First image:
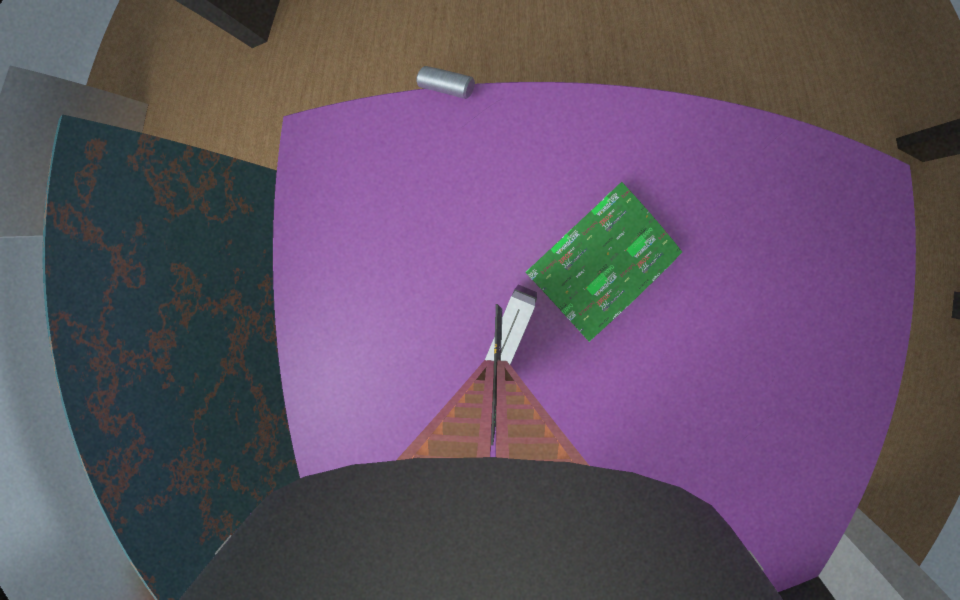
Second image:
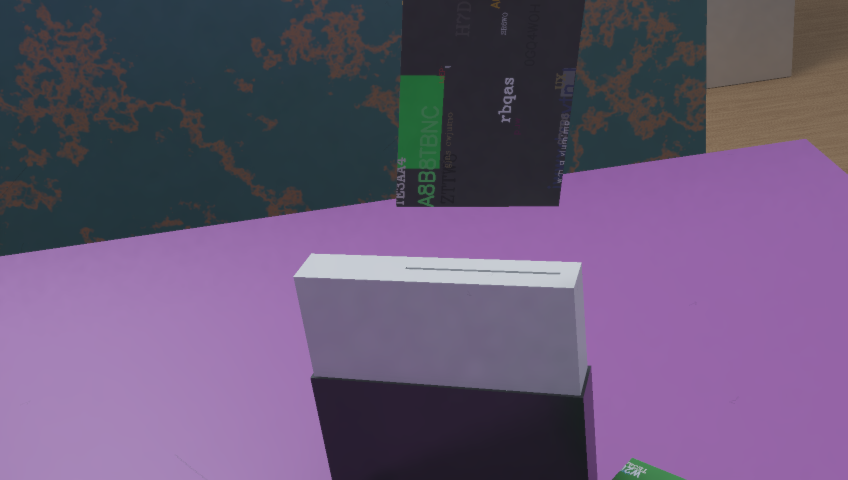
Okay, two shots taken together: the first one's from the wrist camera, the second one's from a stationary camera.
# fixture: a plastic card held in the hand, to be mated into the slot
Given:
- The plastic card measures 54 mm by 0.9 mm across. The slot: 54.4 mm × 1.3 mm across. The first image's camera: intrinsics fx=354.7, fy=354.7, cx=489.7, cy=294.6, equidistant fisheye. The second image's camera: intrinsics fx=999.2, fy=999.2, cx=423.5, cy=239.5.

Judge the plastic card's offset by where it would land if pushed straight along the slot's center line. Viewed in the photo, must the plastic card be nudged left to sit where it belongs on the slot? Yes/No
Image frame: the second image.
Yes
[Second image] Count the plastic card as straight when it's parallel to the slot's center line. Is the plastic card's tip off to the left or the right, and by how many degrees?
The left, 9°
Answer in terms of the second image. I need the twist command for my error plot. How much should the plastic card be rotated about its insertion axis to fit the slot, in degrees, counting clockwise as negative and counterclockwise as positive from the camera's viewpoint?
-21°
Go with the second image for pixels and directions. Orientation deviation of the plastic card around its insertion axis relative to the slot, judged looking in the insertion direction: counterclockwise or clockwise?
counterclockwise
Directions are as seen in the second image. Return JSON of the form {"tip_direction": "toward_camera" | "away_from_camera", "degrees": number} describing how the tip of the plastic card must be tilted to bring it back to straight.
{"tip_direction": "toward_camera", "degrees": 4}
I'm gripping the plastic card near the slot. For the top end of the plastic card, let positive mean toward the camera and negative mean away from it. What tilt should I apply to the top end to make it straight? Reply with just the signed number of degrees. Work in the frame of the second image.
-4
